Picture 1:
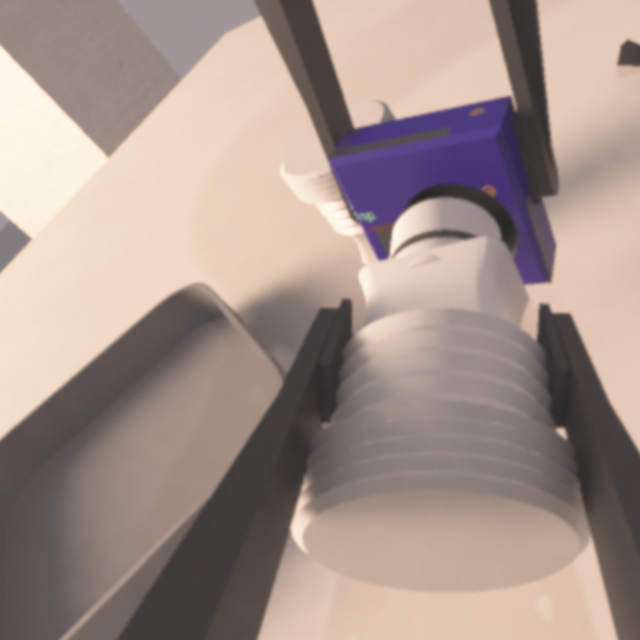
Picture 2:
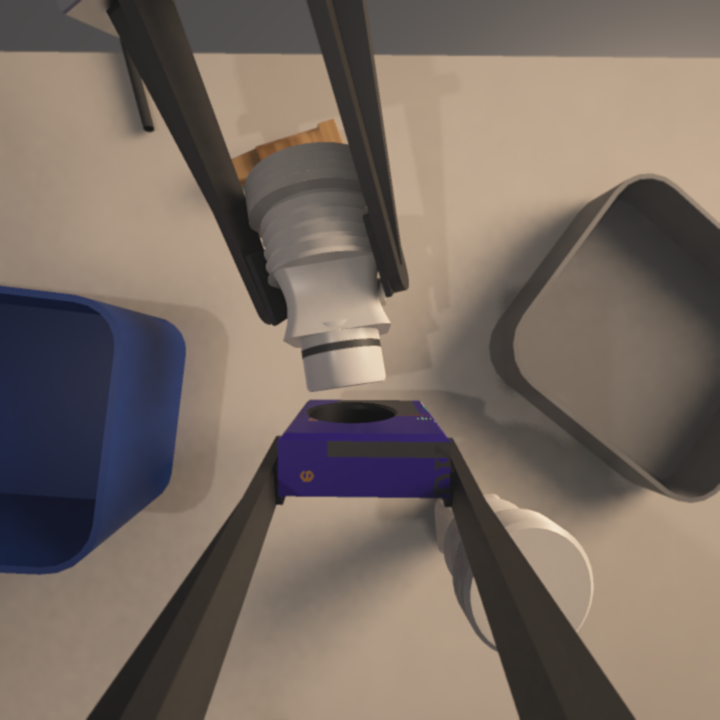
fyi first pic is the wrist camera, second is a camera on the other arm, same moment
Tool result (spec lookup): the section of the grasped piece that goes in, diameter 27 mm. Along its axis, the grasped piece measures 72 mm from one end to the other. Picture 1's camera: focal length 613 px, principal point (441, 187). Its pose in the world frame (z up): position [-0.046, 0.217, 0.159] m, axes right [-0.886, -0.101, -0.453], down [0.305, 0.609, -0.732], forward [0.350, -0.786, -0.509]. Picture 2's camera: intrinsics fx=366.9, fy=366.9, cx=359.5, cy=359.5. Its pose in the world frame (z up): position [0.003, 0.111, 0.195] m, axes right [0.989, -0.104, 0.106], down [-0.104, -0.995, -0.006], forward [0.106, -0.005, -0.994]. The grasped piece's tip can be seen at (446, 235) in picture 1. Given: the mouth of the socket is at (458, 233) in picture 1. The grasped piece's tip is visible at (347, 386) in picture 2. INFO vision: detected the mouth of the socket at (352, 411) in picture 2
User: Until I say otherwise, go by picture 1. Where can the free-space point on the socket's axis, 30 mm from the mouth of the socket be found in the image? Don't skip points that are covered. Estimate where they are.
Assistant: (431, 312)
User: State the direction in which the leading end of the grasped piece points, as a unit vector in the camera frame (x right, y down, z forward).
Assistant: [0.02, -0.66, 0.75]
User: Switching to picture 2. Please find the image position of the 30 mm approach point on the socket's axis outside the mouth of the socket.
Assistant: (352, 328)
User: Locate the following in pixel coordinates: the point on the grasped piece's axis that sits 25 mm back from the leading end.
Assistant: (335, 314)
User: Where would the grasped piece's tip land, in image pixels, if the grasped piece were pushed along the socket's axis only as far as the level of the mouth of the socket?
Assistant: (346, 416)
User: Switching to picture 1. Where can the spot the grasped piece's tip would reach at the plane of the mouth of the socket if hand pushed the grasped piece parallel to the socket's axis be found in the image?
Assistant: (455, 211)
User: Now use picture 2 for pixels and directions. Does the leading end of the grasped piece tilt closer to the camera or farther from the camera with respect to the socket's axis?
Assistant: Closer
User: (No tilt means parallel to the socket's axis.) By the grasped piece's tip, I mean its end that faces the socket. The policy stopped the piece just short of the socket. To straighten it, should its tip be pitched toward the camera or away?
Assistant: Its tip should be pitched away from the camera.
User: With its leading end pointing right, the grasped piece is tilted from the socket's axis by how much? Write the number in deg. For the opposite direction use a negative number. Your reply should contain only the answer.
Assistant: 9
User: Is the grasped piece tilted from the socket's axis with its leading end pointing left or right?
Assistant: Right
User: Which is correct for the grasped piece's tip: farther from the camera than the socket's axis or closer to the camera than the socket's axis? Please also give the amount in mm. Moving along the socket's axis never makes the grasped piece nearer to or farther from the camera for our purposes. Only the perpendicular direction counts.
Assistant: 7.2 mm closer
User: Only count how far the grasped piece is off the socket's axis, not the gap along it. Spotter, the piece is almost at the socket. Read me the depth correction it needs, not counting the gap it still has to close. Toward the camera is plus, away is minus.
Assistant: -7.2 mm
